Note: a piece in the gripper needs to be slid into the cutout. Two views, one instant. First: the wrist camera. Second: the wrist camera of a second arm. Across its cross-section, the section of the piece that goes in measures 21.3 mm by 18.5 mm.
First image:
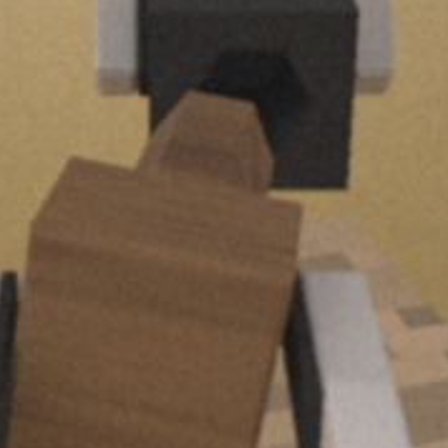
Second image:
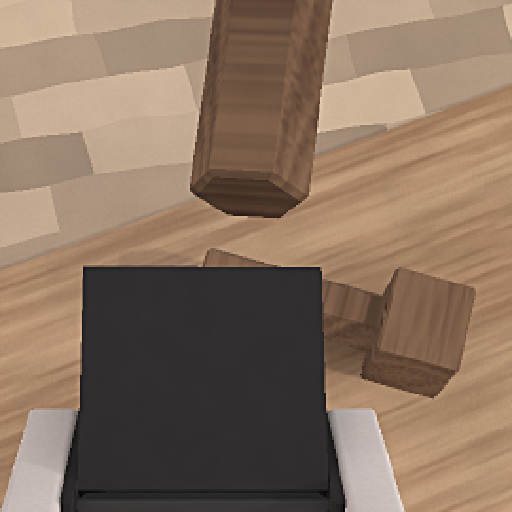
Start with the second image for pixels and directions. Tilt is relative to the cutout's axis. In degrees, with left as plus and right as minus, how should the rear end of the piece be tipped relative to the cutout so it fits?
+8°
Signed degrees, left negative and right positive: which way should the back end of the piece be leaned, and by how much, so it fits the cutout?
-8°
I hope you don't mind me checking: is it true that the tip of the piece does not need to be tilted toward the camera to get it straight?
No
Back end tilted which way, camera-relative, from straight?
Toward the camera.
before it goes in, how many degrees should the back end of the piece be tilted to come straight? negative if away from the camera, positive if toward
-5°
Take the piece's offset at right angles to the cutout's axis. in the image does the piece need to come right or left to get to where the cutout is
left
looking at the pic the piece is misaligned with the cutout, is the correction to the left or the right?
to the left
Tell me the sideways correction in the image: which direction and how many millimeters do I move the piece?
Left, 7.9 mm
